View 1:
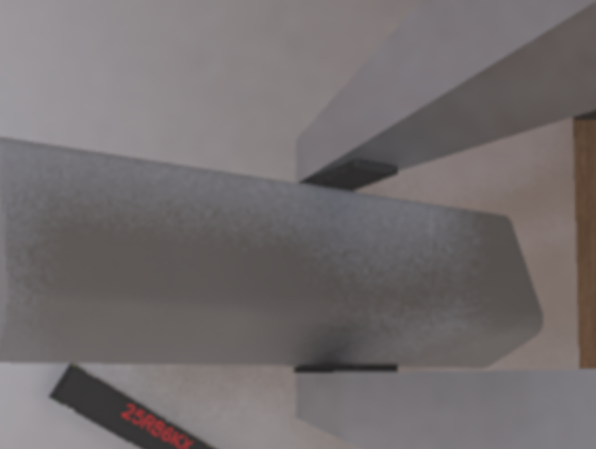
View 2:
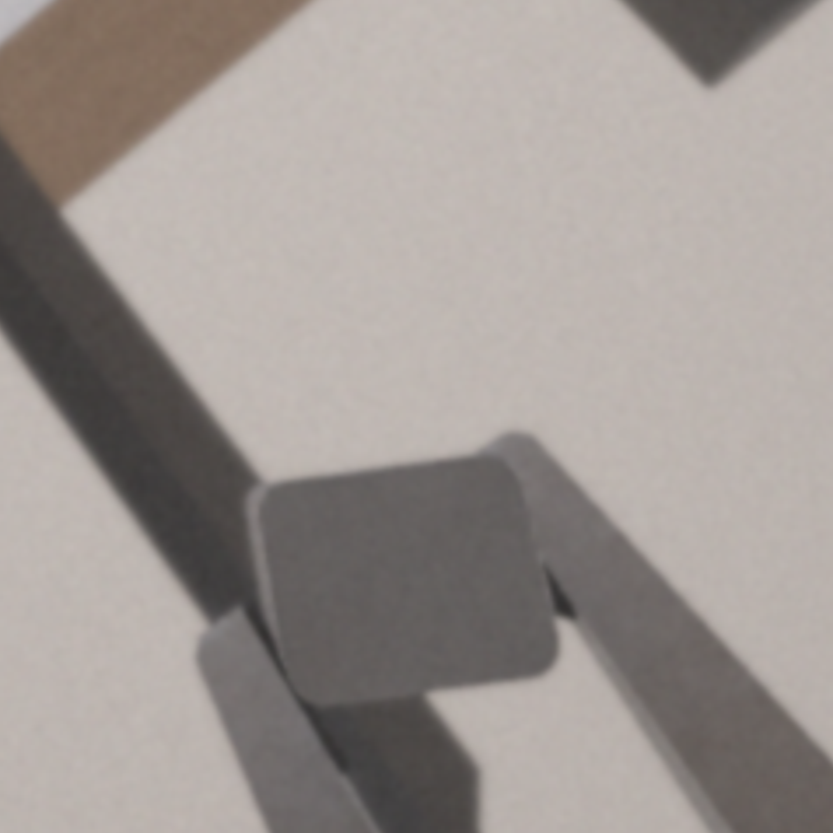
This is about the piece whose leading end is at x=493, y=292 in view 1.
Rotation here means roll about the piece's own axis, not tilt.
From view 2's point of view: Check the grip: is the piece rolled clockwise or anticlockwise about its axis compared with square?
clockwise
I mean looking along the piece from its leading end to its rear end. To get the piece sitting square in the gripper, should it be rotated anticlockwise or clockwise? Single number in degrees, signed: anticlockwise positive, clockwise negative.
+24
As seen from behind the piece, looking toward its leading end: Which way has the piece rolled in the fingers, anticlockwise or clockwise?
anticlockwise
